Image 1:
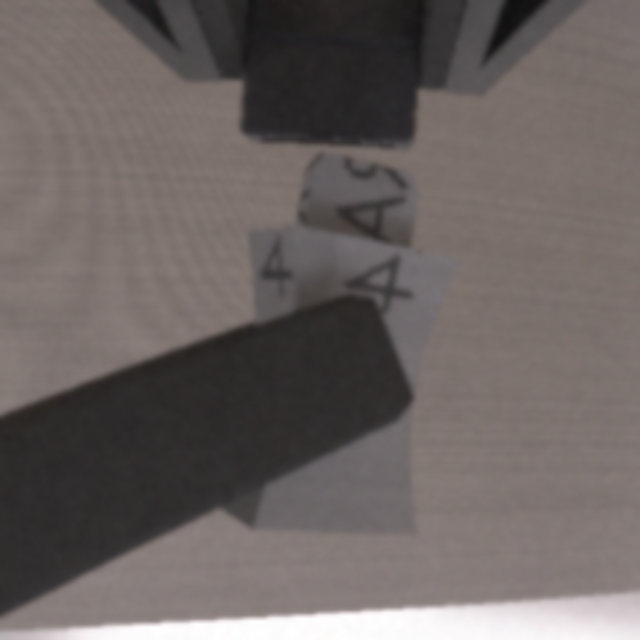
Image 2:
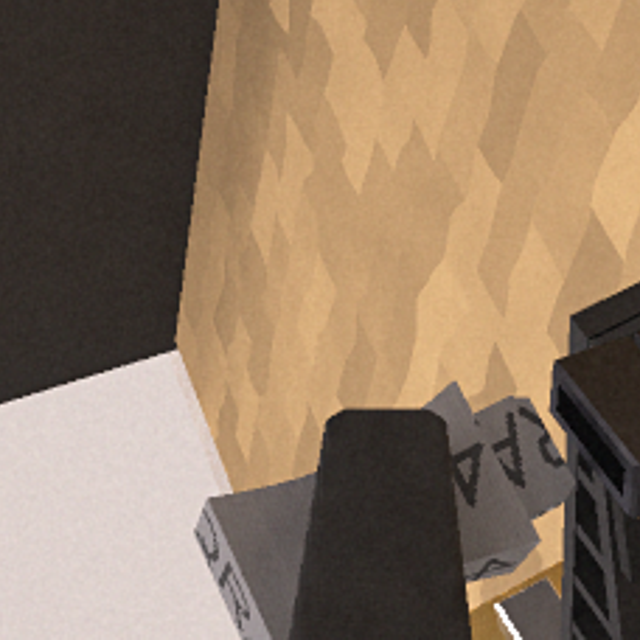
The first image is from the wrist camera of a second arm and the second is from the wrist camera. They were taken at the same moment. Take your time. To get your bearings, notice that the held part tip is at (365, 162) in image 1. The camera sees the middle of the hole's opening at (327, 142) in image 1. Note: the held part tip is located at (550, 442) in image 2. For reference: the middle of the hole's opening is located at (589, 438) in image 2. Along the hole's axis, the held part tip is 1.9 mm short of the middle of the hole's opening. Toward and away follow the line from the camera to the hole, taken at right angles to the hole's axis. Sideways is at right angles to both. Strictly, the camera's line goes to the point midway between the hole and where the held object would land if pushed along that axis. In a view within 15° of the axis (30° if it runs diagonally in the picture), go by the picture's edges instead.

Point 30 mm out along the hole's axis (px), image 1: (308, 484)
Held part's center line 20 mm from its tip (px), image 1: (329, 400)
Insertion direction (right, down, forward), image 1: [0.06, -0.96, -0.26]
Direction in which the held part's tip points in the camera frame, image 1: [0.15, -0.97, -0.18]
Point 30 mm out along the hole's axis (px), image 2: (262, 556)
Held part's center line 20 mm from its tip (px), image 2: (350, 545)
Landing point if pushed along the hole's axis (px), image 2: (568, 435)
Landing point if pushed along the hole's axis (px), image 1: (367, 140)
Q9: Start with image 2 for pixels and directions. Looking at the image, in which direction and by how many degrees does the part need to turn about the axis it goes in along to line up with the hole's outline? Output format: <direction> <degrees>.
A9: counterclockwise 29.1
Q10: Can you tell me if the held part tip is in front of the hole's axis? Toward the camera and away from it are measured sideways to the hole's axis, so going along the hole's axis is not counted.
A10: No
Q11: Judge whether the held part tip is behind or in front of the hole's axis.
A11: Behind
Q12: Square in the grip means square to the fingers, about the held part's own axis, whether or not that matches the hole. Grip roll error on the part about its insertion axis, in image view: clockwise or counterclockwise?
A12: clockwise
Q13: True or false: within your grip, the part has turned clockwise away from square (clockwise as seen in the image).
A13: True
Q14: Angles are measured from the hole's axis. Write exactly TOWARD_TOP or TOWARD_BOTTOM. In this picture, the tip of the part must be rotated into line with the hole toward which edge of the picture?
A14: TOWARD_BOTTOM
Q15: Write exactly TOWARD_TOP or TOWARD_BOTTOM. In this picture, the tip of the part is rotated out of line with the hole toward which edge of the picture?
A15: TOWARD_TOP
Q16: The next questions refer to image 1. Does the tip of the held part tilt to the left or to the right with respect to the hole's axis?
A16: Right
